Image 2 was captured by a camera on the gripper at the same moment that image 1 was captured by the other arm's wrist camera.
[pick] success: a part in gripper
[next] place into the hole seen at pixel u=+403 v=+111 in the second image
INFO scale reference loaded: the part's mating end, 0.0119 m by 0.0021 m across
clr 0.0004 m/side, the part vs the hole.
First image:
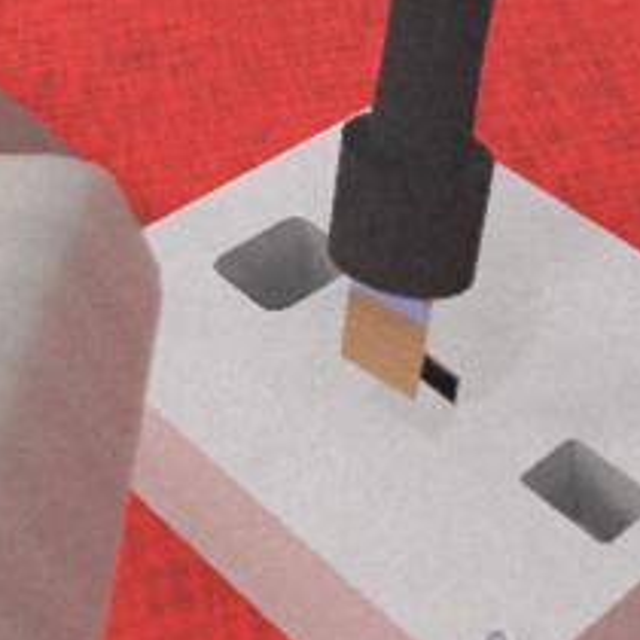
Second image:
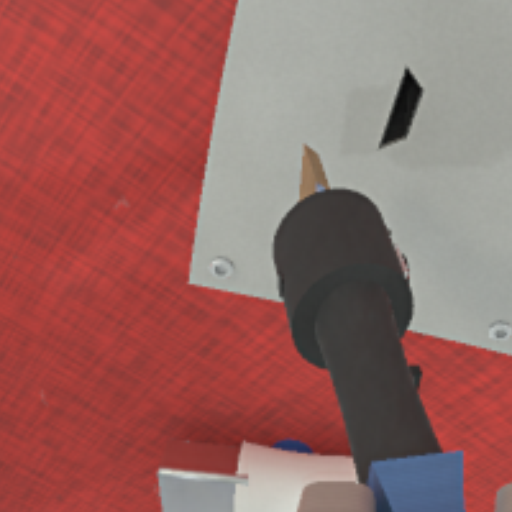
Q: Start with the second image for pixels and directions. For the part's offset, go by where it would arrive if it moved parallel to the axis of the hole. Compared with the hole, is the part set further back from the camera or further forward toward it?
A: Further back
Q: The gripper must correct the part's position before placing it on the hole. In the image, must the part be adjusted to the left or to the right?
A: To the right
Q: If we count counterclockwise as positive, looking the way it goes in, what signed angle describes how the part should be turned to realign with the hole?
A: -8°
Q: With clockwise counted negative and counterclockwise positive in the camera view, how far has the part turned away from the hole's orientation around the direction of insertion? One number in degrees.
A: +8°
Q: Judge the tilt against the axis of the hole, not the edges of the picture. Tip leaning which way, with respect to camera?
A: Toward the camera.
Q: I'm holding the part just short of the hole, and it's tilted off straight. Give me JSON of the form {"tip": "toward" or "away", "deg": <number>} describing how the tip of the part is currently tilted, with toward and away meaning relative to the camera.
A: {"tip": "toward", "deg": 2}
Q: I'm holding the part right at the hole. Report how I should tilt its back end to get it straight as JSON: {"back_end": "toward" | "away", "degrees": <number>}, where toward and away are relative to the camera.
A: {"back_end": "toward", "degrees": 2}
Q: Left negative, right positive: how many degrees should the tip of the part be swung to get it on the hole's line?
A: 17°
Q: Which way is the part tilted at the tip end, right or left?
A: Left
